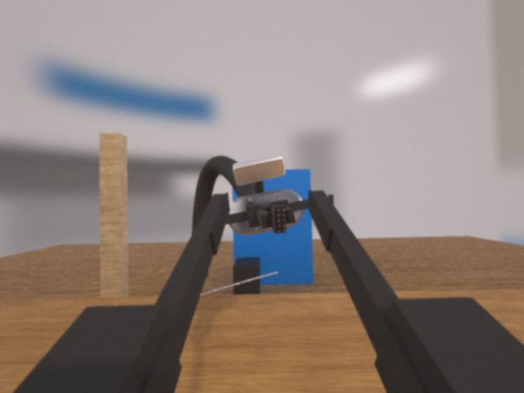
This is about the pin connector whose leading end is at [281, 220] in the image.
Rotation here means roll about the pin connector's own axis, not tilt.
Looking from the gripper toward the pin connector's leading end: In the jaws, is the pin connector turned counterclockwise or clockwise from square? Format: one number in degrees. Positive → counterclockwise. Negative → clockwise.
+9.4

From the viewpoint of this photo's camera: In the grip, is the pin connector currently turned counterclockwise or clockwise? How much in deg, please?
9.4° clockwise

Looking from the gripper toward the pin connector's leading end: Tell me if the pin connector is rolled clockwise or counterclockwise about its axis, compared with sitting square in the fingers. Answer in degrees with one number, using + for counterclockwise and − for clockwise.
+9.4

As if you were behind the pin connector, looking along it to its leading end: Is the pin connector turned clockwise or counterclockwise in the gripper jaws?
Counterclockwise
